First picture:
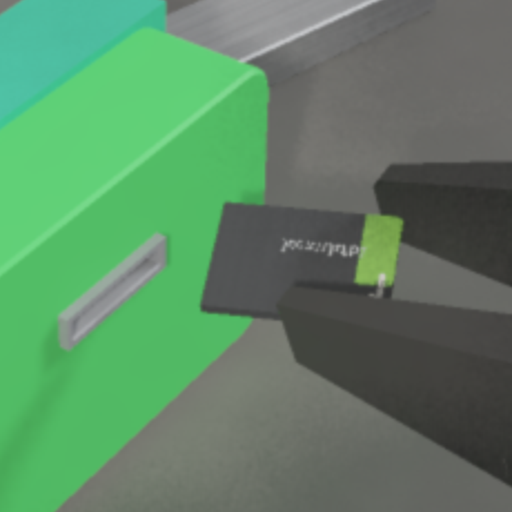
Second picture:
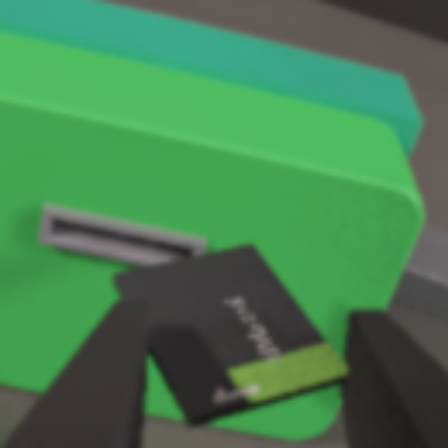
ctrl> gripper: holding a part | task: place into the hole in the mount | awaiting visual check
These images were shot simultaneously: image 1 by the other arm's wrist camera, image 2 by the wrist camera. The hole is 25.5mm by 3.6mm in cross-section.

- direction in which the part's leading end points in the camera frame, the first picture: [-0.98, -0.10, 0.18]

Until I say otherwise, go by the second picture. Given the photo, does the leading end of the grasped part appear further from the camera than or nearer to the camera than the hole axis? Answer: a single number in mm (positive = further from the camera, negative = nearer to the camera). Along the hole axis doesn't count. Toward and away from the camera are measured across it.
-7.2

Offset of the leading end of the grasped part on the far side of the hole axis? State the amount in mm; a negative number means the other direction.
-7.2
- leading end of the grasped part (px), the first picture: (212, 255)

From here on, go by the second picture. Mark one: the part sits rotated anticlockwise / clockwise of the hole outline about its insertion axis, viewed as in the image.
anticlockwise

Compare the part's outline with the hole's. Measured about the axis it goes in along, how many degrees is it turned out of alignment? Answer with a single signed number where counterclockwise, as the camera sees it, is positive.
+12 degrees
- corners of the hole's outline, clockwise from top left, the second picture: (51, 219), (194, 250), (189, 266), (48, 236)
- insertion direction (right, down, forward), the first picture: [-0.81, -0.39, 0.44]
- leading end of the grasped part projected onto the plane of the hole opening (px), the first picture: (150, 228)
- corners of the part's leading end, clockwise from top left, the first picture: (223, 201), (224, 209), (200, 312), (199, 304)
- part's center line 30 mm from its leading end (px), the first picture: (383, 272)
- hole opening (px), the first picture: (118, 292)
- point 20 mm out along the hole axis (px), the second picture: (109, 315)
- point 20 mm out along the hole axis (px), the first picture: (210, 335)
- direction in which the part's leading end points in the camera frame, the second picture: [-0.41, -0.55, 0.73]
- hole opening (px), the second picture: (121, 243)
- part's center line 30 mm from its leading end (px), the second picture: (266, 390)
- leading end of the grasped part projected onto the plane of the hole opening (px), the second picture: (186, 216)
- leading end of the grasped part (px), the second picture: (183, 262)
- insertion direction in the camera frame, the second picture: [0.00, -0.54, 0.84]

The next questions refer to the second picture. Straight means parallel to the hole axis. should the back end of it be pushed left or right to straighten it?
left

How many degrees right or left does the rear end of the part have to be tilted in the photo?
24° left.

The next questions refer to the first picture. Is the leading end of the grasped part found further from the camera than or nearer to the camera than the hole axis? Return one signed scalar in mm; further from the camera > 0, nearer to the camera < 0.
0.9

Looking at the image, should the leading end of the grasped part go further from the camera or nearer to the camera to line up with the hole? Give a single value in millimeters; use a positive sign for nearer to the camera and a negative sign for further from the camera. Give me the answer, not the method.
0.9

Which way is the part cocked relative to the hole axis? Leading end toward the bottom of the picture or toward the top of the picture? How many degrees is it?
down, 18 degrees

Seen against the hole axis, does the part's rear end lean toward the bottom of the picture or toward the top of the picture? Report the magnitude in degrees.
up, 18 degrees
